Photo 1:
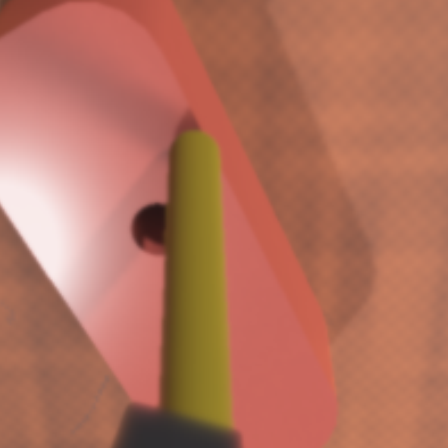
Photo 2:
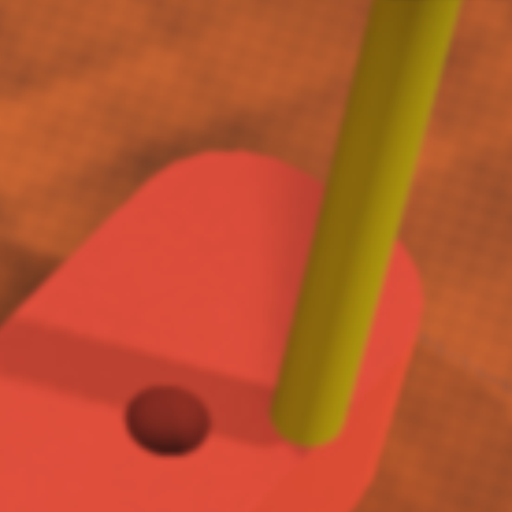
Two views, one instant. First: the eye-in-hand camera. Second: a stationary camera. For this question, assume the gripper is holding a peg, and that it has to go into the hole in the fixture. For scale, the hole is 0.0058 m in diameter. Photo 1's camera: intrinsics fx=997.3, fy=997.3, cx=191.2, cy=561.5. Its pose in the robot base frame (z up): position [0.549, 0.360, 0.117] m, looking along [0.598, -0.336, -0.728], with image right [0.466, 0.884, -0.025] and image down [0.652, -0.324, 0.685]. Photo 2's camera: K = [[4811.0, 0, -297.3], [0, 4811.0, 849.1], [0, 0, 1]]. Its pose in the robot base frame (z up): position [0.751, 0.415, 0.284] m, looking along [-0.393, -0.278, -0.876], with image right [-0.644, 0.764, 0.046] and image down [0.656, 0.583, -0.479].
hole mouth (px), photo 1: (158, 229)
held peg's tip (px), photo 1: (194, 156)
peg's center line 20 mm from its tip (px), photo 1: (194, 258)
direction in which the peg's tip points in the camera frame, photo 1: [0.00, -0.71, 0.71]
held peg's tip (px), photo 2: (307, 414)
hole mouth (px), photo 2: (167, 420)
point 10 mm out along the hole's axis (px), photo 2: (188, 334)
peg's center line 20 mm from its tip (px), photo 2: (351, 244)
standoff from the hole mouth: 1.7 mm
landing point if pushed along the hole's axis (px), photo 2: (303, 428)
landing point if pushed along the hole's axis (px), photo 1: (194, 149)
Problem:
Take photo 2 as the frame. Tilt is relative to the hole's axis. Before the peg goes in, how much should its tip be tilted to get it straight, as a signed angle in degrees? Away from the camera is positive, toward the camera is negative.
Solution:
-2.2°
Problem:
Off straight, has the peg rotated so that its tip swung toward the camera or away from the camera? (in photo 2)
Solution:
Away from the camera
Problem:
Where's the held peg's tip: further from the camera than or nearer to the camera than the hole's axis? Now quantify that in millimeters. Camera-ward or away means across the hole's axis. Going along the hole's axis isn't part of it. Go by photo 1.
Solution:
8.6 mm nearer
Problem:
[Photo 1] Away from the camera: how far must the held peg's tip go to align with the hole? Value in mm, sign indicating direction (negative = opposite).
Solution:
8.6
